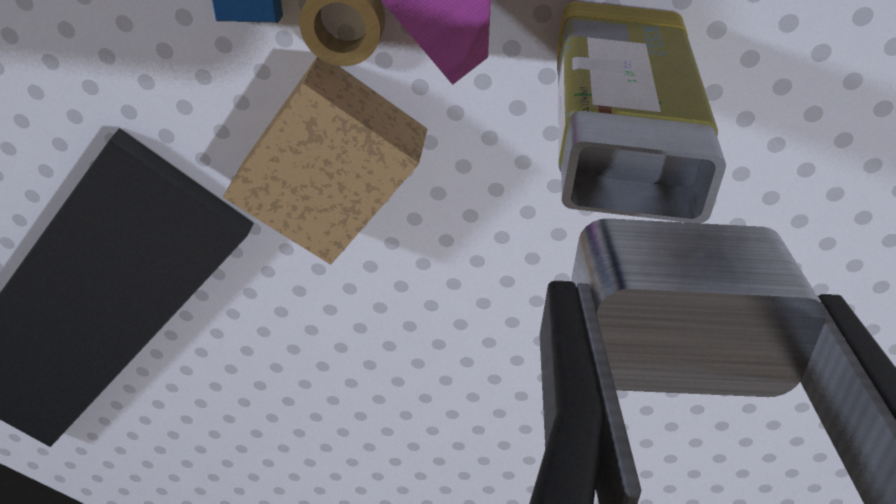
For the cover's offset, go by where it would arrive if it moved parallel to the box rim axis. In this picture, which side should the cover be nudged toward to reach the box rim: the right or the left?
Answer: It should be nudged toward the left.
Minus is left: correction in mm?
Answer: -2.8 mm
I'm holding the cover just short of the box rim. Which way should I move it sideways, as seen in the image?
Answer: Left.
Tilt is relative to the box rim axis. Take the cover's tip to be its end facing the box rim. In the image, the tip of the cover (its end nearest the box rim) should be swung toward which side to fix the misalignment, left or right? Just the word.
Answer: right
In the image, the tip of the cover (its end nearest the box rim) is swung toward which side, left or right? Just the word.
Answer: left
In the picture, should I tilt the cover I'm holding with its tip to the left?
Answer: No
